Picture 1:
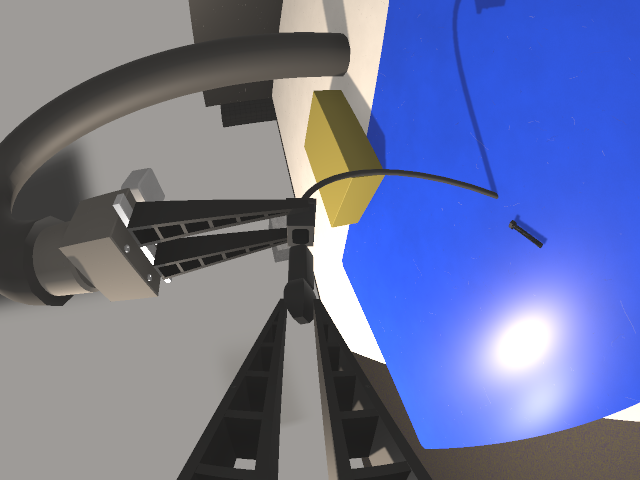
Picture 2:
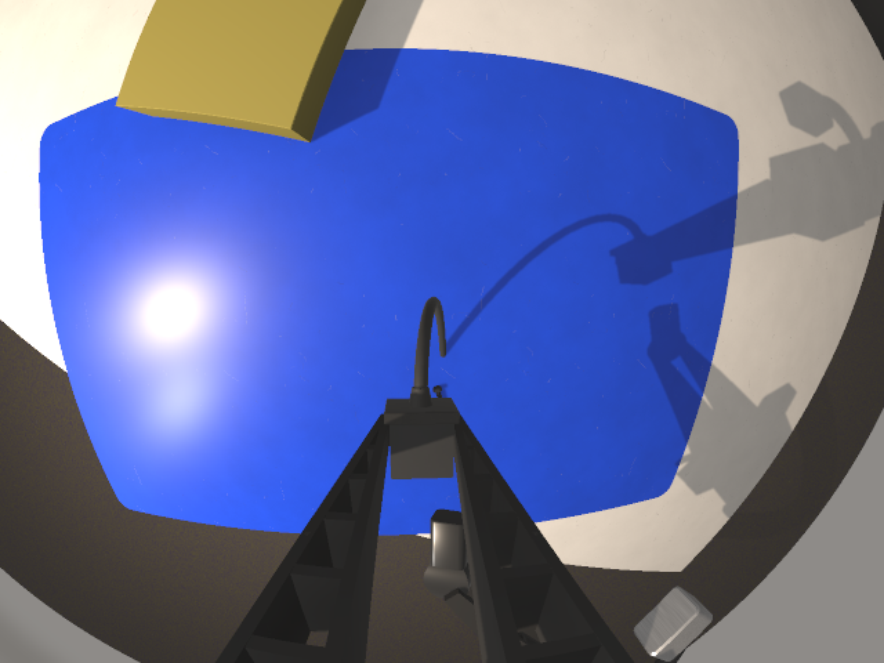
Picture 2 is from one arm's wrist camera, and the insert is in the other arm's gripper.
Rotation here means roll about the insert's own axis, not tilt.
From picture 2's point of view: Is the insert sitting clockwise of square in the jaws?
yes
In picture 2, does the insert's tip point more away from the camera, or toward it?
toward
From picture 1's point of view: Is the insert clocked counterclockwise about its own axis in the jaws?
yes
